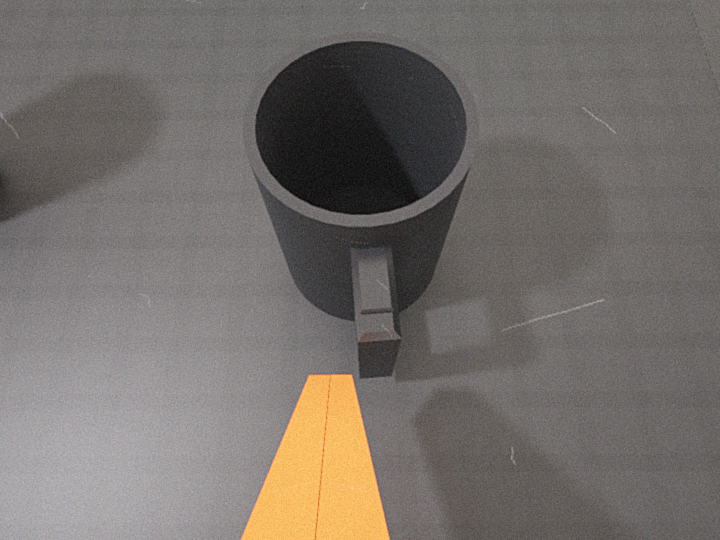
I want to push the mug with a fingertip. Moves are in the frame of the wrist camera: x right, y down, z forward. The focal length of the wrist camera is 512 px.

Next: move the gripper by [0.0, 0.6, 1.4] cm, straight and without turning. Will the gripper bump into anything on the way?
No

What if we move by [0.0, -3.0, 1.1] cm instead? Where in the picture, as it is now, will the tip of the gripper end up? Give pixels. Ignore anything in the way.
[333, 293]

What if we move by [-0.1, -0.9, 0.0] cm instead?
[329, 363]

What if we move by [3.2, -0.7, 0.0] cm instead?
[435, 369]

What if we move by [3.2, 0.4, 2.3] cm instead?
[426, 388]
